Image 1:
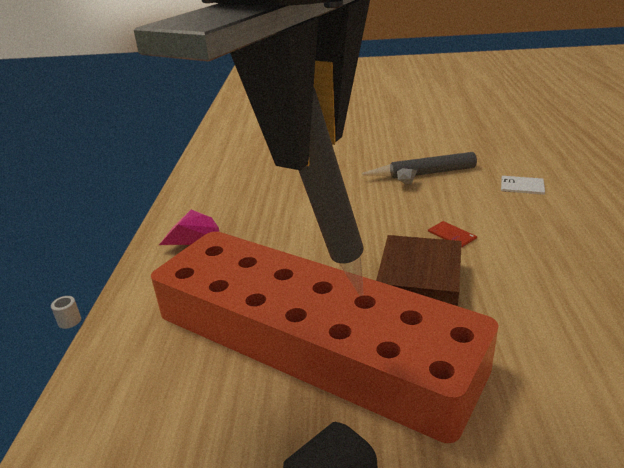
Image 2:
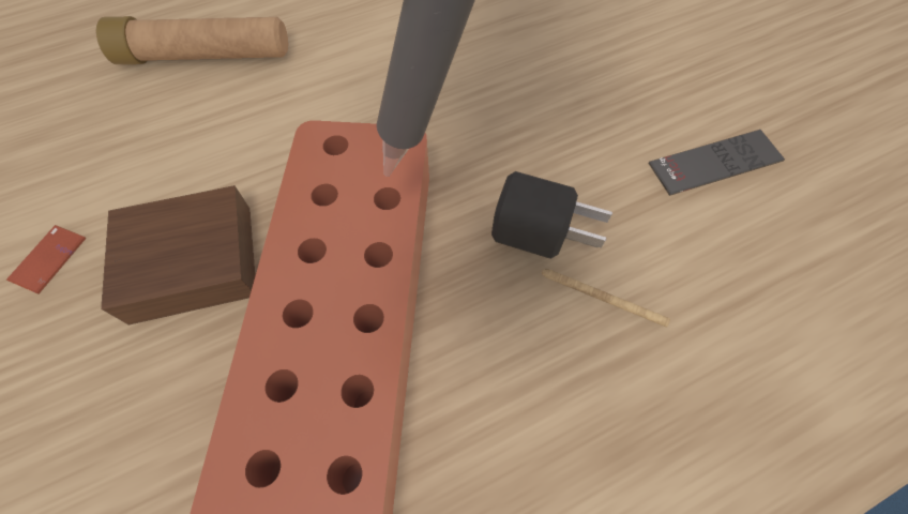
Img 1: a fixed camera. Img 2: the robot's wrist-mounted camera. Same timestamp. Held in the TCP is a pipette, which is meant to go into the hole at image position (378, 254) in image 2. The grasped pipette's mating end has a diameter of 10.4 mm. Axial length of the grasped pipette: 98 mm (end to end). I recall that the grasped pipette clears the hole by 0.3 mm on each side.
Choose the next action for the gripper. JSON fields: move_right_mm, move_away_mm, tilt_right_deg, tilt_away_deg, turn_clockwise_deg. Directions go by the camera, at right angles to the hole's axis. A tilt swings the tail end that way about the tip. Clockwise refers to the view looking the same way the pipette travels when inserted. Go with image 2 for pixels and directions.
{"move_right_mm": -9.3, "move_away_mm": -12.2, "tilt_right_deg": -13, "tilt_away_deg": 10, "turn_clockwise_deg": 0}
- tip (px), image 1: (361, 293)
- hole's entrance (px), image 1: (340, 331)
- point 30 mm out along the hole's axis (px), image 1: (337, 281)
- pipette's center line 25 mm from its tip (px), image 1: (347, 254)
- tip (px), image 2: (387, 174)
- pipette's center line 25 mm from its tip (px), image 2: (399, 131)
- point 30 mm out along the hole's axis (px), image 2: (366, 212)
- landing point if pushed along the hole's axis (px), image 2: (396, 222)
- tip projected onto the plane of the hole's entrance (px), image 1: (362, 348)
